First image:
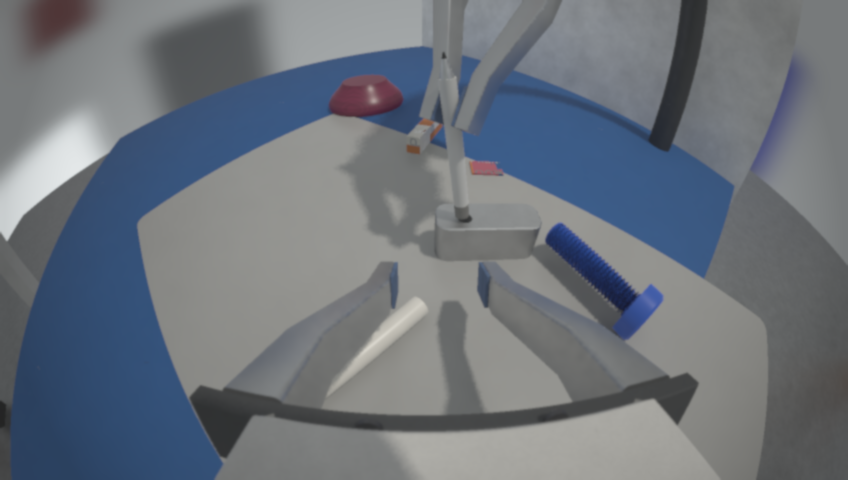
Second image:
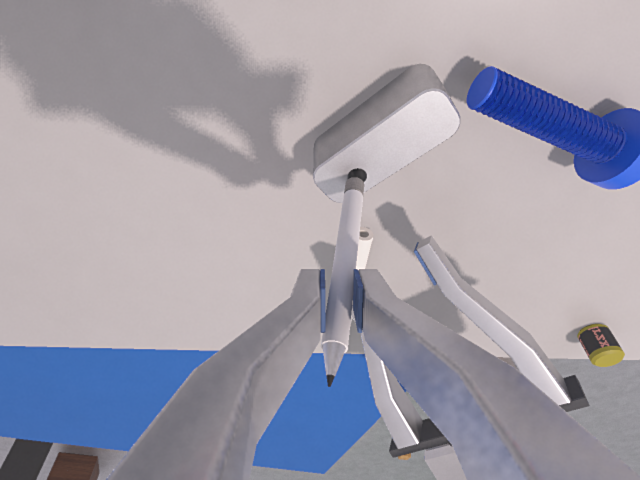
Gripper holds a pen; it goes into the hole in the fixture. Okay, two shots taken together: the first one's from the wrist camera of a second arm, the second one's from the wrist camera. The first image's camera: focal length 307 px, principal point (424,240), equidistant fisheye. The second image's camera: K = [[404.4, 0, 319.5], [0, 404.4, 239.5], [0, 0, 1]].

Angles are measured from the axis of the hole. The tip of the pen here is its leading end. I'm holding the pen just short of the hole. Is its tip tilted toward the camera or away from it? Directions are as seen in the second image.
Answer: Toward the camera.
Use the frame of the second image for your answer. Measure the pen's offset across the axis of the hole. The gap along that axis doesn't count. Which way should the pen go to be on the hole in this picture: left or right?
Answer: right
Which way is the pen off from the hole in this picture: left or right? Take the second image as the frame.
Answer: left
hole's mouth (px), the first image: (465,218)
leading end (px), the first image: (462,215)
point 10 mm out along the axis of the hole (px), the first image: (466,206)
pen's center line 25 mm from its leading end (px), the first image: (459,183)
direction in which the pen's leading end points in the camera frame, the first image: [0.15, 0.73, 0.67]
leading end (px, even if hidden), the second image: (355,183)
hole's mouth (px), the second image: (357,176)
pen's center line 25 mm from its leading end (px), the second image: (350,218)
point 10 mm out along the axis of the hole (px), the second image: (358,188)
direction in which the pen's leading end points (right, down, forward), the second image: [0.14, -0.72, 0.68]
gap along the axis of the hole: 2.9 mm
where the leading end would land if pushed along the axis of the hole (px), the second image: (354,180)
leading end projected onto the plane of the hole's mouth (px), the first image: (461,219)
